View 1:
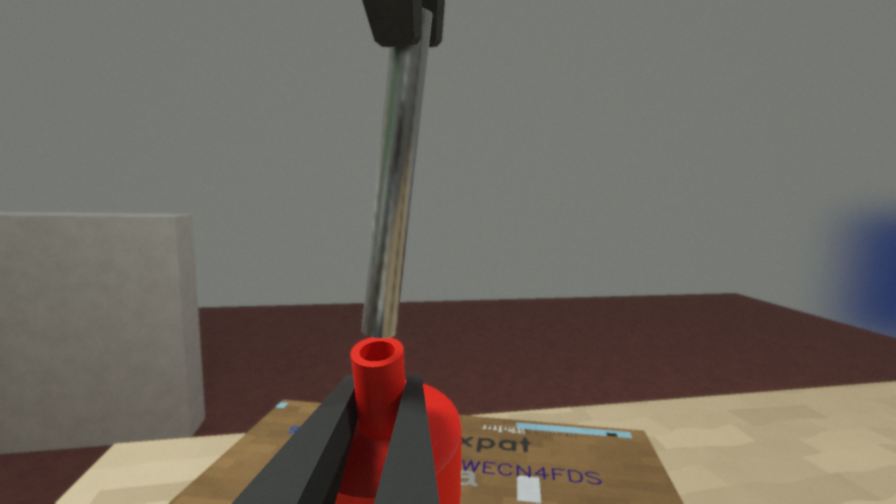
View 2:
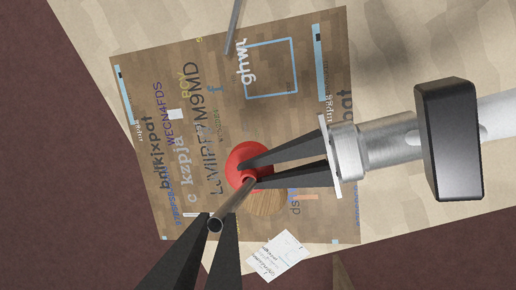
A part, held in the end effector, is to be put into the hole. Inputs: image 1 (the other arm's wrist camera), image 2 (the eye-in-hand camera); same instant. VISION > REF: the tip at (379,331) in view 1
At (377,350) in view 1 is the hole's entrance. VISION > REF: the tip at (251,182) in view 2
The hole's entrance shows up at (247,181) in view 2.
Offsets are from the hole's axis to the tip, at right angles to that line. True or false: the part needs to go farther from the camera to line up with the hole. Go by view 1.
True

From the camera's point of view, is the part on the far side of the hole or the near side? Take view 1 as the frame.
The near side

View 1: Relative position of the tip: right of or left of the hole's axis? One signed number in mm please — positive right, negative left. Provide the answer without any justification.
+1.1

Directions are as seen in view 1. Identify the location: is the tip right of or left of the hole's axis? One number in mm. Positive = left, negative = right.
-1.1

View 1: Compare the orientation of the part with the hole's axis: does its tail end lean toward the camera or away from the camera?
away

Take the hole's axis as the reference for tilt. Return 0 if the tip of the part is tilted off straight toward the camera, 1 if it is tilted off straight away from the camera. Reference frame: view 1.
0

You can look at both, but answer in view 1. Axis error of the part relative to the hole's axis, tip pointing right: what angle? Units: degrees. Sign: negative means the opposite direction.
-10
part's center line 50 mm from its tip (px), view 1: (395,174)
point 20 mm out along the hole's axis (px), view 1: (372,298)
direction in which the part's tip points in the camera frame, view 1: [-0.14, 0.96, 0.22]
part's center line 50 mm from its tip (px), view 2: (235,200)
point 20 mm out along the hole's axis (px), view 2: (246,189)
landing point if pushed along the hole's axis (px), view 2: (251,178)
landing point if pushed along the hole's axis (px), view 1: (381,359)

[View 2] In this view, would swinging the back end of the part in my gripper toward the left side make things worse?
Yes

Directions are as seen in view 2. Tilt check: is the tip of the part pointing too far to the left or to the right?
right
